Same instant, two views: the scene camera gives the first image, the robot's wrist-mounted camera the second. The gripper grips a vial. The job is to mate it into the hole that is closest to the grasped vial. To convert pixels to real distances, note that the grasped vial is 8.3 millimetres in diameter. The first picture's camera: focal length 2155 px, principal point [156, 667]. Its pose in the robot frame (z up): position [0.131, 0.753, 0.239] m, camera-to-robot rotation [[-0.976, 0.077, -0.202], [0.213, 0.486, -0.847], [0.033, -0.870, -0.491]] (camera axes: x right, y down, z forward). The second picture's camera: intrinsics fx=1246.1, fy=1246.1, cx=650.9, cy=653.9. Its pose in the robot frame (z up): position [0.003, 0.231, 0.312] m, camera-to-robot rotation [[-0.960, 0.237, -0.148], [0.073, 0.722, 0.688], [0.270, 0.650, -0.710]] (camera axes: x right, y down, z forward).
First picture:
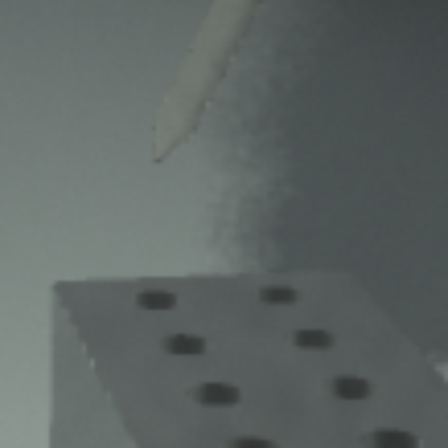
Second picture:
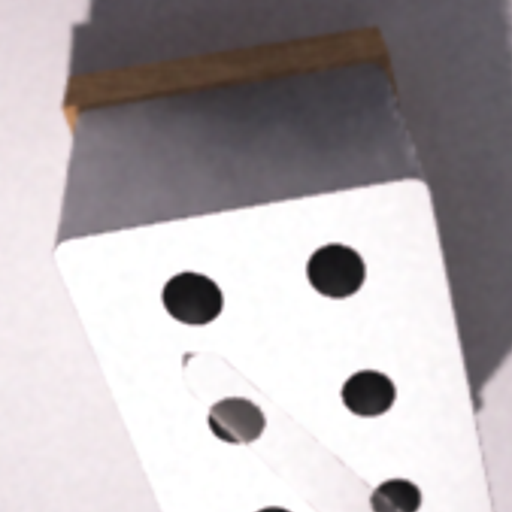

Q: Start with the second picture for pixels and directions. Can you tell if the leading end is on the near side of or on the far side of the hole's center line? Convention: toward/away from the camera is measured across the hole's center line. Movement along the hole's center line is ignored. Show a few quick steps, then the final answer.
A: The second picture: leading end at [186, 356], hole at [192, 299]
The first picture: leading end at [156, 160], hole at [156, 300]
Let g be the gap along the axis, d the offset away from the second picture's camera, and s the offset to the right in the second picture
s ≈ -1.2 mm
In the second picture it looks 9.1 mm out along the axis: 0.43 g + 0.9 d + 0.01 s = 9.1
In the first picture it looks 28.3 mm out along the axis: 0.94 g - 0.34 d - 0.02 s = 28.3
Solving: g = 28.8 mm, d = -3.6 mm
Answer: Near side
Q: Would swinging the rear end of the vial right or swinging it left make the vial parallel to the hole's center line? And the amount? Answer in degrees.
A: Left, 25°
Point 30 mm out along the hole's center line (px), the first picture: [161, 159]
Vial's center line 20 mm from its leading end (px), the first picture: [202, 72]
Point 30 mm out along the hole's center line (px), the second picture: [194, 380]
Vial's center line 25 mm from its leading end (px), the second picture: [260, 424]
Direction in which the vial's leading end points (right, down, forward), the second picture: [-0.65, -0.54, 0.53]
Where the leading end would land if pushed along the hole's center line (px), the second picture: [185, 279]
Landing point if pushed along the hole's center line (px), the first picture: [151, 294]
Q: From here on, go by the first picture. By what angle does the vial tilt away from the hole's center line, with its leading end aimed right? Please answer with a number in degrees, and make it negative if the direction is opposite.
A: -25
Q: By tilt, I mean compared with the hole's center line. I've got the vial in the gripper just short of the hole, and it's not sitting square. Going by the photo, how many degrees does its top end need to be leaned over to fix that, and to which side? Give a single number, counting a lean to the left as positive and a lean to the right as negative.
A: 25°
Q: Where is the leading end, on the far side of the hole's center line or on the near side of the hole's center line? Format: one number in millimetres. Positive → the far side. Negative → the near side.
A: 3.7
